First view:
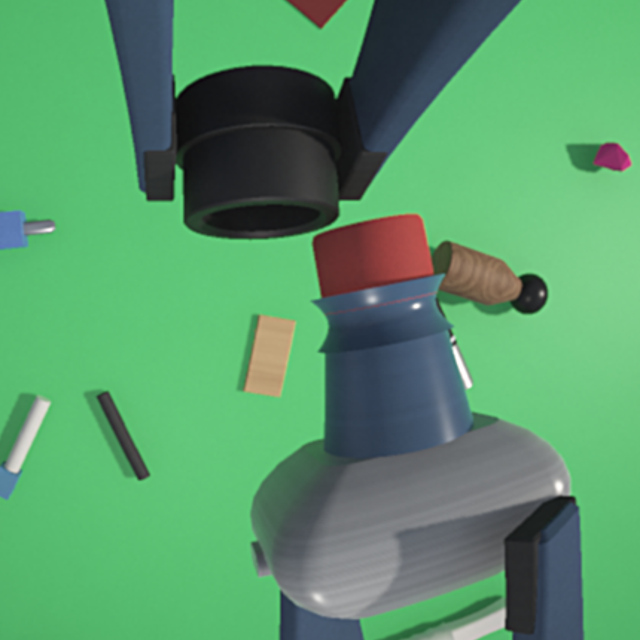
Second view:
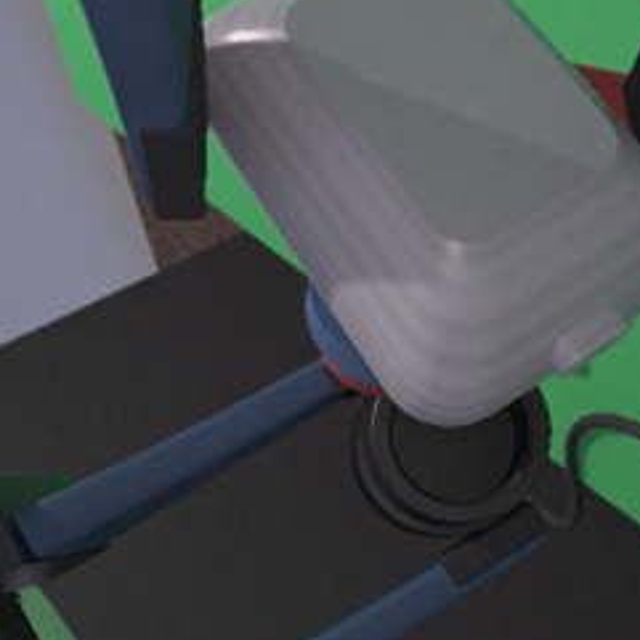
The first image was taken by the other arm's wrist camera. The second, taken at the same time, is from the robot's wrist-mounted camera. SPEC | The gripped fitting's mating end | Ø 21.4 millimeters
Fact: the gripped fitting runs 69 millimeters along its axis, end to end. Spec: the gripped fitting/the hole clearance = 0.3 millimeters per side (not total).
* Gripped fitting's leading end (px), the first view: (366, 226)
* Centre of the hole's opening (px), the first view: (261, 222)
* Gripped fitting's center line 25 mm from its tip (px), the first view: (389, 360)
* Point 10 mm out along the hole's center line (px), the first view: (264, 276)
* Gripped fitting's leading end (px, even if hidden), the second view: (385, 335)
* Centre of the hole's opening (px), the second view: (463, 431)
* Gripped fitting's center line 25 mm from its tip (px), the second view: (403, 266)
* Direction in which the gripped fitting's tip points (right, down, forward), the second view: [0.01, 0.51, 0.86]
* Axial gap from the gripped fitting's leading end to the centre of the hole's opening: 1.8 mm
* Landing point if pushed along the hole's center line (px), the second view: (384, 337)
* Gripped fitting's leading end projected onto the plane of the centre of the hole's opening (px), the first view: (365, 217)

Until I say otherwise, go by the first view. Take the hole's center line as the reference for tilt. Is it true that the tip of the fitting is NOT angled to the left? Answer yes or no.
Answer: no

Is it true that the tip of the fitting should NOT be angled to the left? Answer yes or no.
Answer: yes

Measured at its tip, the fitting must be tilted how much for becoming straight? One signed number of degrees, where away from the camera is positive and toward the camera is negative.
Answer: +6.6°

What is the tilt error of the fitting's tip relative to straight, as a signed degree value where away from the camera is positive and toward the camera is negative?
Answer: -6.6°

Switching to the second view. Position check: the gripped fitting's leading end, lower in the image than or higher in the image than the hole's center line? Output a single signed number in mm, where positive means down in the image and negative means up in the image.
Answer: -15.3

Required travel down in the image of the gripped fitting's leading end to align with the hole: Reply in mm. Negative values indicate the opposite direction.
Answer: 15.3
